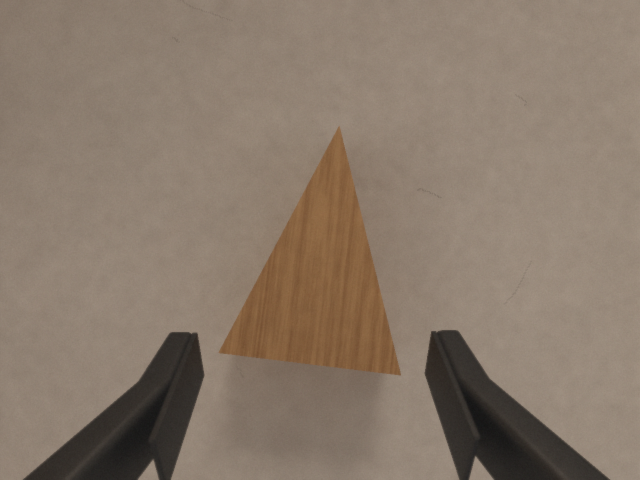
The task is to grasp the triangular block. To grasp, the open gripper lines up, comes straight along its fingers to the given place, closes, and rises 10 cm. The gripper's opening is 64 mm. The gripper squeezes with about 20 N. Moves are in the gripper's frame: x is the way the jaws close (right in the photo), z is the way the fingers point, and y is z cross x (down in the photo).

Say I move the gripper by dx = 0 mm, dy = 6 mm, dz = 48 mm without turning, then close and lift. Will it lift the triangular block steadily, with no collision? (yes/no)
yes

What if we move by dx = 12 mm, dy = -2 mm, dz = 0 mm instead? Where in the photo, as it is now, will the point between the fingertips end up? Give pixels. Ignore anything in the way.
(356, 348)

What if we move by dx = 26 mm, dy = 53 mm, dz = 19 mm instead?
(383, 424)

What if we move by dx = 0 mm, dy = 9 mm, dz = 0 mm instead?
(314, 377)

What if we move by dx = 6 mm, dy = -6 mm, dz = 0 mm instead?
(337, 335)

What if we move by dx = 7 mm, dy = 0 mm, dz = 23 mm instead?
(336, 305)

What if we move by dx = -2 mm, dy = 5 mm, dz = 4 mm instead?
(307, 355)
